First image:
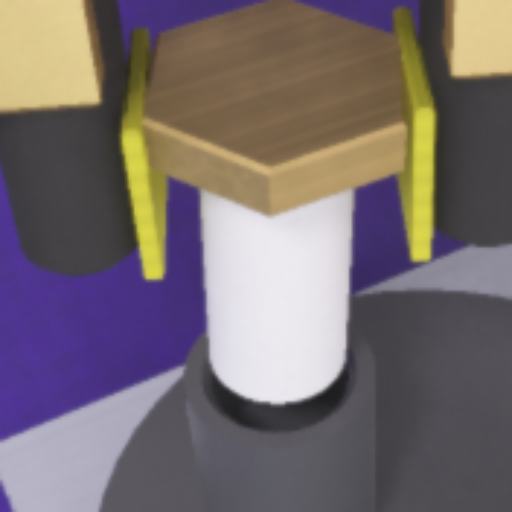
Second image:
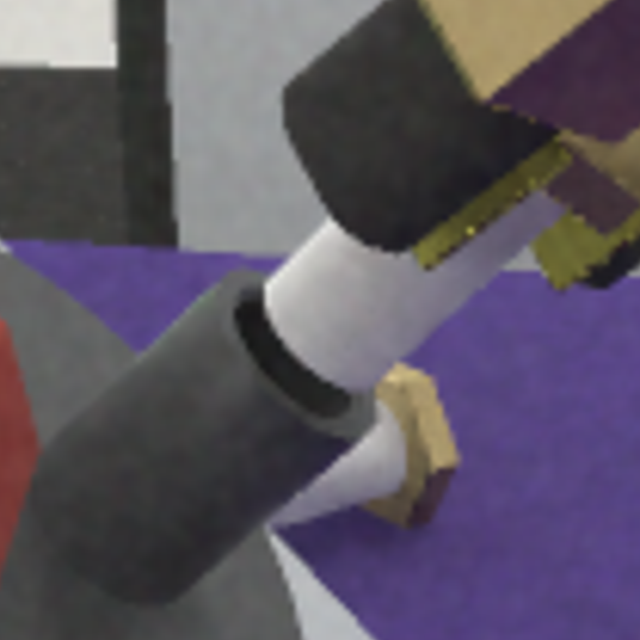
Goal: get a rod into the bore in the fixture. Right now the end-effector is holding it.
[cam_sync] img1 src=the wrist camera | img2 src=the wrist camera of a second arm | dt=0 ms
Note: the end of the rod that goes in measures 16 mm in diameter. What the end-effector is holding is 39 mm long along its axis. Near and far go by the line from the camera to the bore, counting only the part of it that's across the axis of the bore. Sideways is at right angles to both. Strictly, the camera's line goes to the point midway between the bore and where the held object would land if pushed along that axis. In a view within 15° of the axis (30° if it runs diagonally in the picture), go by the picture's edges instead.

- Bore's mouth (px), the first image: (278,371)
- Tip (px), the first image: (277,350)
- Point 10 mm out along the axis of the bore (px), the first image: (274,314)
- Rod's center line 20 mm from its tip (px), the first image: (276,224)
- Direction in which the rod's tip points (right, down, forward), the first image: [0.02, 0.68, 0.74]
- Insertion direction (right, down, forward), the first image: [0.07, 0.67, 0.74]
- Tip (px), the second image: (323,331)
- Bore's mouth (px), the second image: (299,352)
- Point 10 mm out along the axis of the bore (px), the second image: (362,295)
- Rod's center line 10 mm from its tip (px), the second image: (384,273)
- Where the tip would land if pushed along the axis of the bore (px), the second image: (299,352)
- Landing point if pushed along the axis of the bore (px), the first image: (279,371)
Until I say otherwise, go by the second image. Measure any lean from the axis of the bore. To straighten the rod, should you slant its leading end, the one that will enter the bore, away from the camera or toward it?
toward
